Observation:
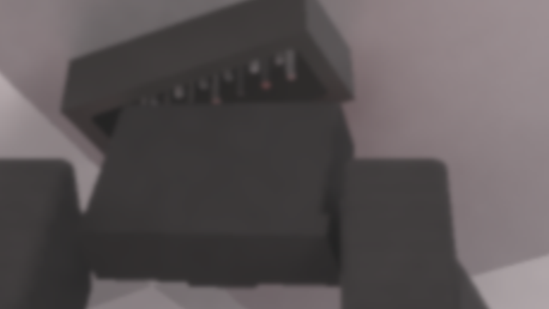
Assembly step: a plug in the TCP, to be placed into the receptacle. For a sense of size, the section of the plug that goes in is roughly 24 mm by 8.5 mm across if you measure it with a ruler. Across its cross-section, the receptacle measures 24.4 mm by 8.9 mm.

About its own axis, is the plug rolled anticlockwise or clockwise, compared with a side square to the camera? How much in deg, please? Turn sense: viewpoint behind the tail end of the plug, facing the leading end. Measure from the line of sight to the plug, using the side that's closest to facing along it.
anticlockwise, 23 degrees
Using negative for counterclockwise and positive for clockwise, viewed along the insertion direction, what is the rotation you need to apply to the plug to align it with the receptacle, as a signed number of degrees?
-11°
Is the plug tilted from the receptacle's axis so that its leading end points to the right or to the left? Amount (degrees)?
right, 12 degrees
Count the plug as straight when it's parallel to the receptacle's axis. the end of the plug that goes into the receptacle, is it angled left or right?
right
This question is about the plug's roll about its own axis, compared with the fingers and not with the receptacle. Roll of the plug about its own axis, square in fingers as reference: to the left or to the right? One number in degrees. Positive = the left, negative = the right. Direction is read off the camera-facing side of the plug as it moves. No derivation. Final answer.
11
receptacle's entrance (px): (209, 105)
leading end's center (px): (239, 126)
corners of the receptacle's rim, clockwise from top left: (87, 116), (296, 47), (330, 94), (129, 159)
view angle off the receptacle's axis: 54 degrees
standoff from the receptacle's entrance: 2.7 mm
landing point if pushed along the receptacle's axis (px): (239, 104)
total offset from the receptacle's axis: 3.2 mm
